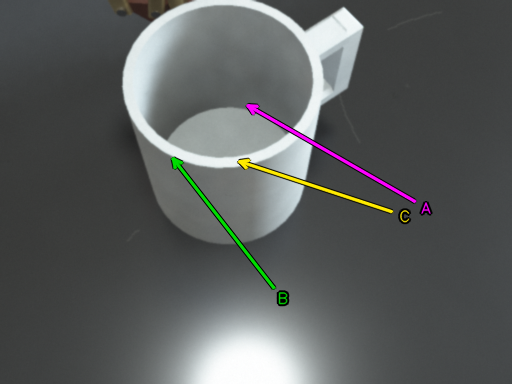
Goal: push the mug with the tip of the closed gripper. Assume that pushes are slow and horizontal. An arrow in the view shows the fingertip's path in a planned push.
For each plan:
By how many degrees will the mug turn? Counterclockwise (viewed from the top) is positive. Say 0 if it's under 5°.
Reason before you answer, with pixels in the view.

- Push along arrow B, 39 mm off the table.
Center of mass: (238, 129)
Path: (273, 287) to (173, 159)
Looking along the push, its line passes 31 mm left of the center of mass.
Pushing on the left turns it clockwise.
Answer: -34
